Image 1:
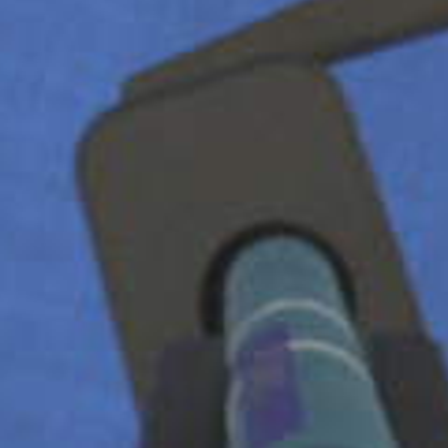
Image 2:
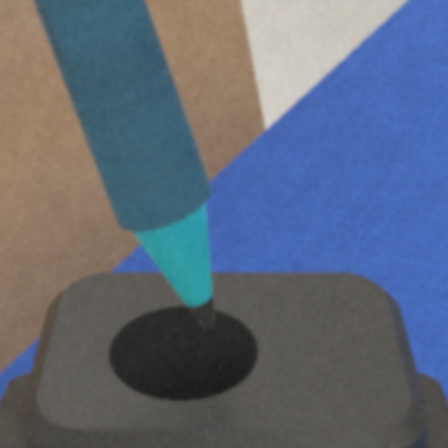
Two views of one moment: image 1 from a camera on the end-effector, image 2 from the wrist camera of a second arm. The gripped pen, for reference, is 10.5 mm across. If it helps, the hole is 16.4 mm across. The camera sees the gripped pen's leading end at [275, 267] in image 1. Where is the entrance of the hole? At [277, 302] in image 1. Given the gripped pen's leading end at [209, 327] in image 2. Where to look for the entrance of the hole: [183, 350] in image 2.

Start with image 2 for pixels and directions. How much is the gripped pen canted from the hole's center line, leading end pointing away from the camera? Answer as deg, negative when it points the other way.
-3.5

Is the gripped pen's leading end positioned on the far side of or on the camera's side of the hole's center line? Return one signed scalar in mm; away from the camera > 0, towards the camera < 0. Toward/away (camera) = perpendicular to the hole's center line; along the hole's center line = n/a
-0.9

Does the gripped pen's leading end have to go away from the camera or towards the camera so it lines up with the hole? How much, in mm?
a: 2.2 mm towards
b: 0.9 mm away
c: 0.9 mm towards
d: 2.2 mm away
b

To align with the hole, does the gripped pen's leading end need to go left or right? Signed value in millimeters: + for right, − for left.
-2.8
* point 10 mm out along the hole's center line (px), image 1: [275, 288]
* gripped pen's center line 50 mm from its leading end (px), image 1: [297, 383]
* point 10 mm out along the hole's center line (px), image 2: [182, 270]
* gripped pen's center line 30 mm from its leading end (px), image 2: [118, 77]
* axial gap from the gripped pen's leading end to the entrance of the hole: 3.5 mm
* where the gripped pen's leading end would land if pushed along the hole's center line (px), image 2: [209, 354]
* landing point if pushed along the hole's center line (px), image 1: [275, 272]
